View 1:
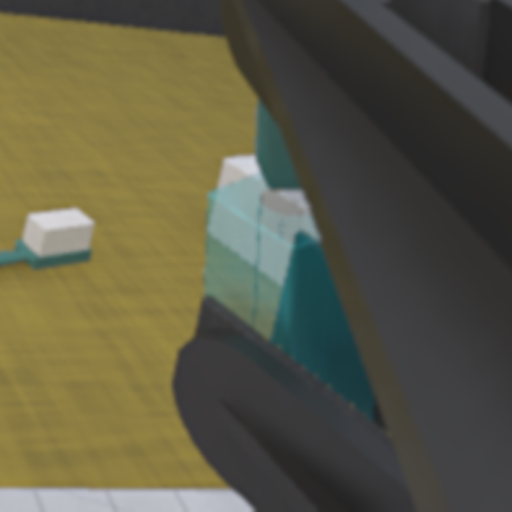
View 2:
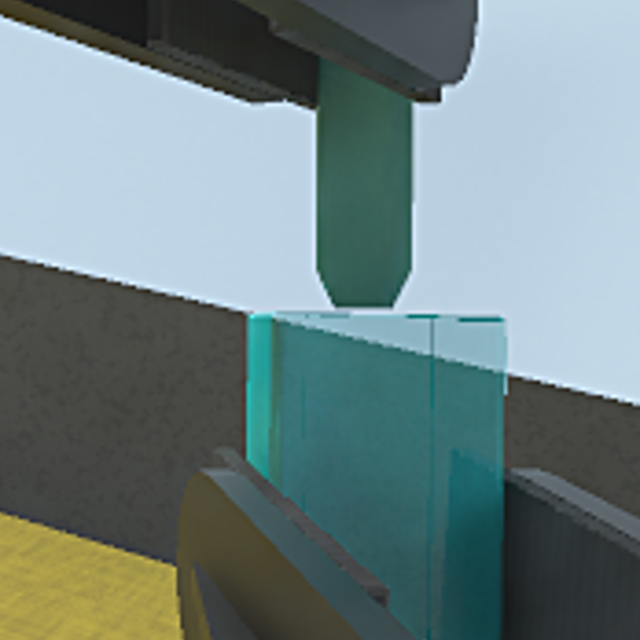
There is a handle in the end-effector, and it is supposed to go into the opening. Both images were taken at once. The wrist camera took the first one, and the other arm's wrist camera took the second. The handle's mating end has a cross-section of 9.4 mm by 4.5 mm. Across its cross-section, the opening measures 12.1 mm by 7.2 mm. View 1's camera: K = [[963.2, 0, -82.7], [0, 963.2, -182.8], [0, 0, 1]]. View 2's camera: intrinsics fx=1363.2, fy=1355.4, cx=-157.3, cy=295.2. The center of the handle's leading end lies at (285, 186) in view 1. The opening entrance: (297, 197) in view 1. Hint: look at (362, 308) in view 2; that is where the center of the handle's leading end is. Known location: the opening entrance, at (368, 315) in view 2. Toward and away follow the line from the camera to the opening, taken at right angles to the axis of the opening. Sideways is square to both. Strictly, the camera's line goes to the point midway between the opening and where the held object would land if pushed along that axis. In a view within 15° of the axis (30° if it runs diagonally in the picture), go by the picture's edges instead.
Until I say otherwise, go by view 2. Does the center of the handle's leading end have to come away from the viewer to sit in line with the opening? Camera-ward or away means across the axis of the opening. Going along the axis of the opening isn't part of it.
no

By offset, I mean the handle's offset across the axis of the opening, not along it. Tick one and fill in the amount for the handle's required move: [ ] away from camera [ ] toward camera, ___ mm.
Toward camera, 2.0 mm

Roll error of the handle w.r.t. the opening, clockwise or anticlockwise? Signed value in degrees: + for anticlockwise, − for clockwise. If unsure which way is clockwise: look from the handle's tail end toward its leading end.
-30
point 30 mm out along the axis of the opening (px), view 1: (308, 4)
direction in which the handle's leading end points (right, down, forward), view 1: [0.02, 0.99, 0.17]
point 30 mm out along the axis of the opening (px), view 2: (373, 18)
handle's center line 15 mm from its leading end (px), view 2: (364, 162)
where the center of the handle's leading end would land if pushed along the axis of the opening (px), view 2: (362, 315)
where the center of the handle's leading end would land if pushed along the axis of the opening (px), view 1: (285, 190)

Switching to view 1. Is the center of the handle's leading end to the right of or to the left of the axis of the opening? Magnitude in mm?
left, 1.7 mm

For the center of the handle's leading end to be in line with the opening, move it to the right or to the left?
right
